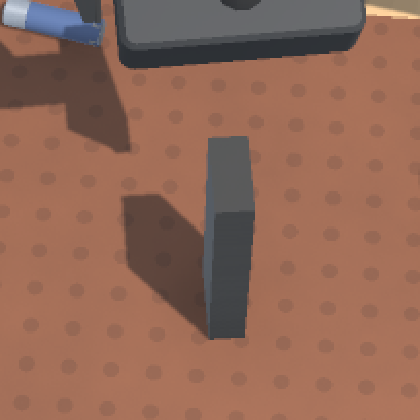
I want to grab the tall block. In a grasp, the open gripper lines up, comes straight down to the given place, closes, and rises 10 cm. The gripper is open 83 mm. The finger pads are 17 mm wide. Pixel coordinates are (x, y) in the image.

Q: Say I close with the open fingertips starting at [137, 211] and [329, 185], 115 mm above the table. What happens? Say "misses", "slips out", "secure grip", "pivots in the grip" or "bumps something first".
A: secure grip
